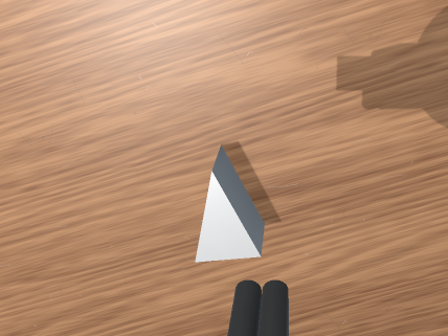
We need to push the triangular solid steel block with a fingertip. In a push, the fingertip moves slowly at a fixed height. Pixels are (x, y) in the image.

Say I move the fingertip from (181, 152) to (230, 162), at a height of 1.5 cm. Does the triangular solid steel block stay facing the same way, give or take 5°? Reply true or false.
false
